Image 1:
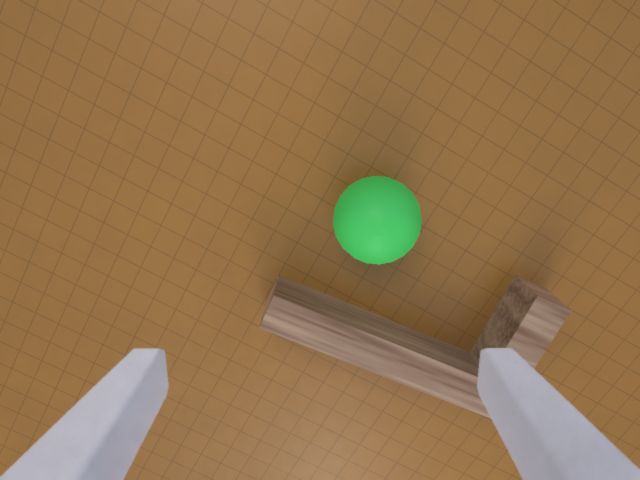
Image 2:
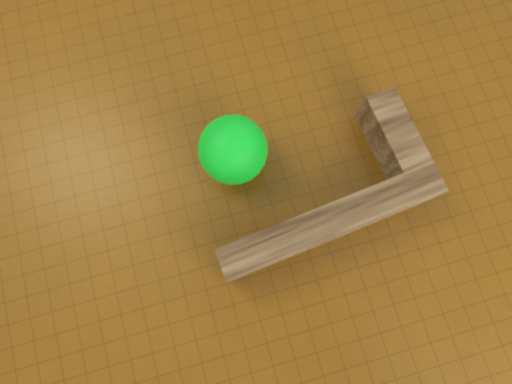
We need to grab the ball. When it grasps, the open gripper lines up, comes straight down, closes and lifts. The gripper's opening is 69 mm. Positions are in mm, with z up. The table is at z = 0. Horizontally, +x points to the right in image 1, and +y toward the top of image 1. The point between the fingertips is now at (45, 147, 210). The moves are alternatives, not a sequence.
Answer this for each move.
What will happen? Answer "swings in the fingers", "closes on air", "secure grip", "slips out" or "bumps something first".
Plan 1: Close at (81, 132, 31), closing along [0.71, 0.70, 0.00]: secure grip
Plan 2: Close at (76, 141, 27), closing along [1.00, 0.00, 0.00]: secure grip
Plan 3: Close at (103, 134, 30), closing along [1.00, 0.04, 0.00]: bumps something first
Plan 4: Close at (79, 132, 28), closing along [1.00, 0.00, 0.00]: secure grip
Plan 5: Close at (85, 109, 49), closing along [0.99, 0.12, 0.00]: closes on air
